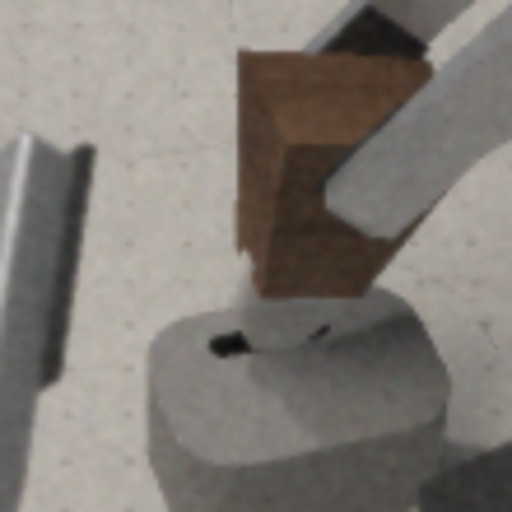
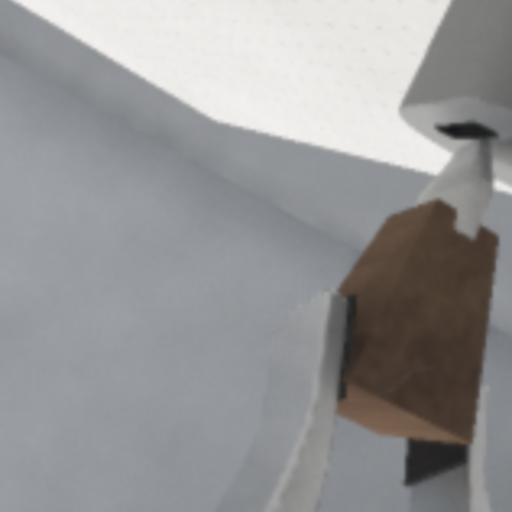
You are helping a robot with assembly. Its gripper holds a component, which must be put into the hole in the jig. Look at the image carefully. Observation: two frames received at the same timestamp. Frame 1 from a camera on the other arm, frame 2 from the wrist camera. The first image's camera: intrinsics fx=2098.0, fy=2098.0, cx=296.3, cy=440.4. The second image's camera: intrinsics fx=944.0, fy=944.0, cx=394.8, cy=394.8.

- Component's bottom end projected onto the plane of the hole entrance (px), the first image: (272, 349)
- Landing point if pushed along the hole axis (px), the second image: (477, 139)
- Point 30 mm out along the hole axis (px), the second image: (374, 316)
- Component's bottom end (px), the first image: (272, 344)
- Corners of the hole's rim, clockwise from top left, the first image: (204, 338), (323, 313), (333, 334), (214, 360)
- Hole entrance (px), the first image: (269, 336)
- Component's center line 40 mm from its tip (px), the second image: (373, 394)
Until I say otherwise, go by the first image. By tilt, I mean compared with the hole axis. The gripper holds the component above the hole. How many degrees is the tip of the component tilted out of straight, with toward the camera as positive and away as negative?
+7°
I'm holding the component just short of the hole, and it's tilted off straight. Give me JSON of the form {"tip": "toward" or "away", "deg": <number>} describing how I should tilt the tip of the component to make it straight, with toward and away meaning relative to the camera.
{"tip": "away", "deg": 7}
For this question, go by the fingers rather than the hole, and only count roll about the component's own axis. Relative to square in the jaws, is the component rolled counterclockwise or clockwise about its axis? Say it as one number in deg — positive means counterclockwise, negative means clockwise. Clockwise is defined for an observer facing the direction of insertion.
10
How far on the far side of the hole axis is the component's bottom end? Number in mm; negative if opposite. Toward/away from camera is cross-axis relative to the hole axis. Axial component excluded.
-2.5
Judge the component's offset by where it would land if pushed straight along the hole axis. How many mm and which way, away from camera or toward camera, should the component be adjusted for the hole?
2.5 mm away from the camera.
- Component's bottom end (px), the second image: (474, 146)
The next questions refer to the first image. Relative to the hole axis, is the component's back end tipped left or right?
Right
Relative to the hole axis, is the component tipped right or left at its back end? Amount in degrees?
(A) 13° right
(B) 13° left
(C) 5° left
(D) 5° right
A
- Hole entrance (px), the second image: (465, 131)
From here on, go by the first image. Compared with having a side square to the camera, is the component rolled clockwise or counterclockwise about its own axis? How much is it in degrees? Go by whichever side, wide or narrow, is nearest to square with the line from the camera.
Counterclockwise, 32°
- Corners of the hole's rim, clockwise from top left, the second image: (429, 125), (478, 121), (504, 137), (453, 140)
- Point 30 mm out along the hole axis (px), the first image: (278, 178)
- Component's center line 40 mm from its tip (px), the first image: (354, 115)
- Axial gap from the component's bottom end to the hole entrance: 1.0 mm
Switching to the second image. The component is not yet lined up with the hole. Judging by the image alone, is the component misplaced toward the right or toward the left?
Toward the right
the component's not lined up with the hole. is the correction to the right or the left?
to the left
